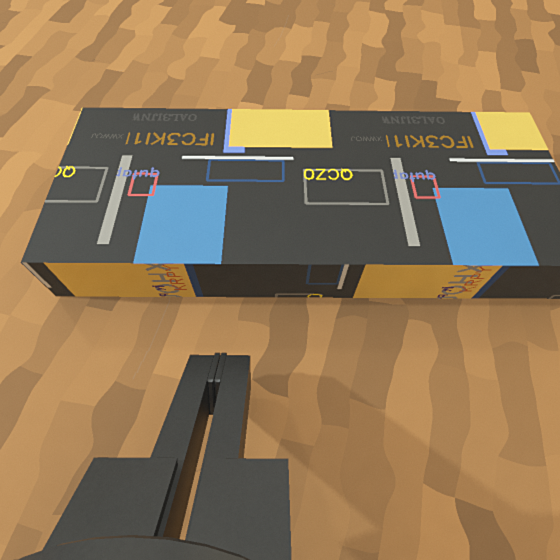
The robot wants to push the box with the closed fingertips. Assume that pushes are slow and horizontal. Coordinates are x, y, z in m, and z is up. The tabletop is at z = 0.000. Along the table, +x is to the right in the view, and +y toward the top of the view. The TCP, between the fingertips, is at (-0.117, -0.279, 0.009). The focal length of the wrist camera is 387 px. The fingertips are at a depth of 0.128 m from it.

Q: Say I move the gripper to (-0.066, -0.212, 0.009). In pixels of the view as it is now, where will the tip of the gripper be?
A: (355, 212)

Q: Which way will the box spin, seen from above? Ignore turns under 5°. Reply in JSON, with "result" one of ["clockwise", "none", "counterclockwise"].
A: {"result": "counterclockwise"}

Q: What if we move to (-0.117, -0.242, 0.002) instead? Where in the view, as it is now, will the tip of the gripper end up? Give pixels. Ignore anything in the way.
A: (230, 282)
